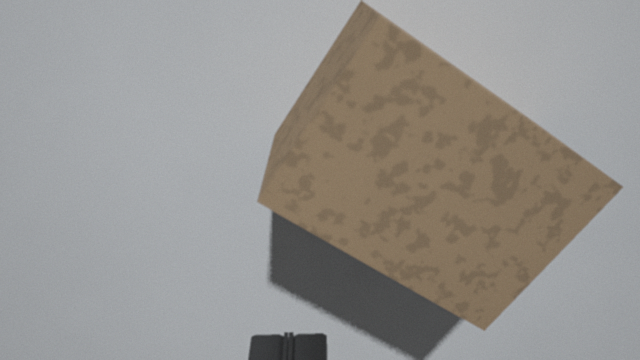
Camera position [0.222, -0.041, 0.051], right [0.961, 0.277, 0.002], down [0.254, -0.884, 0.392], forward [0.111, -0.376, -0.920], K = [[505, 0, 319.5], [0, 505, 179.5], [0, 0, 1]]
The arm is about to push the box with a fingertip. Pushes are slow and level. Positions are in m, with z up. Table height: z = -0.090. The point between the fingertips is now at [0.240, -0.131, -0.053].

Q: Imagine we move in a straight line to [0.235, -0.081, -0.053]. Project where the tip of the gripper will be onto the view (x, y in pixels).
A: [325, 172]

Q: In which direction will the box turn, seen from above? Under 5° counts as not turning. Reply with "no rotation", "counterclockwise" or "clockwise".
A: clockwise
